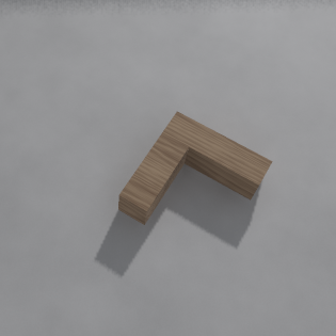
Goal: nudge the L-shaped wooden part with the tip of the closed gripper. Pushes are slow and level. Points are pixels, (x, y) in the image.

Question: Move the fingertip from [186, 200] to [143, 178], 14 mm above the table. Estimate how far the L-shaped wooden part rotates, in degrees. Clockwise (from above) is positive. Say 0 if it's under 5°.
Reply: 28
